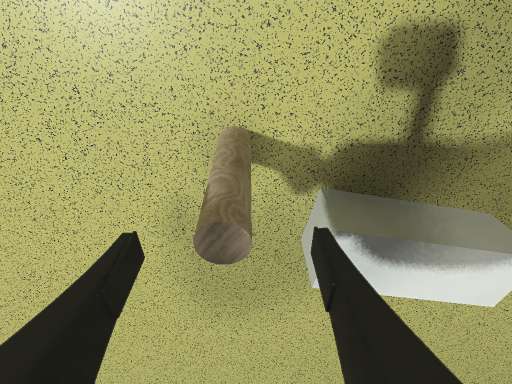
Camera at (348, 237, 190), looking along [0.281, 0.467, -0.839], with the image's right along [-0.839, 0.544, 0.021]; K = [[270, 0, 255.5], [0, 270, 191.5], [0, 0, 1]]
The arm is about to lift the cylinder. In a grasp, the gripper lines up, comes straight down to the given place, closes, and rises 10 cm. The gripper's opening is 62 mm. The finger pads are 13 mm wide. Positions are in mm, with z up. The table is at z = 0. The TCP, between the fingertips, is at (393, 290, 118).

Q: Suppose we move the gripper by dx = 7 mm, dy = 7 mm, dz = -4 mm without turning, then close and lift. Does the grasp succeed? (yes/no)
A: no

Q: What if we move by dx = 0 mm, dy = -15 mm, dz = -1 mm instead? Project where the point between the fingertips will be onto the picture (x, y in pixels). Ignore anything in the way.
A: (201, 213)

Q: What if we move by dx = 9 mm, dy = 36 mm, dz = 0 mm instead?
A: (258, 301)

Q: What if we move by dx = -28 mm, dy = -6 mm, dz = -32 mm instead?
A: (277, 152)

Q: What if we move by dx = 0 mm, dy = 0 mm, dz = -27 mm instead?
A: (231, 200)

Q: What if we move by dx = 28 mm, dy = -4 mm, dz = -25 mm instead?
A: (176, 223)

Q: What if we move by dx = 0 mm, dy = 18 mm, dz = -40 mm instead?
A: (253, 209)

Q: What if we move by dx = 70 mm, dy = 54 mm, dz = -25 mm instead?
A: (189, 315)
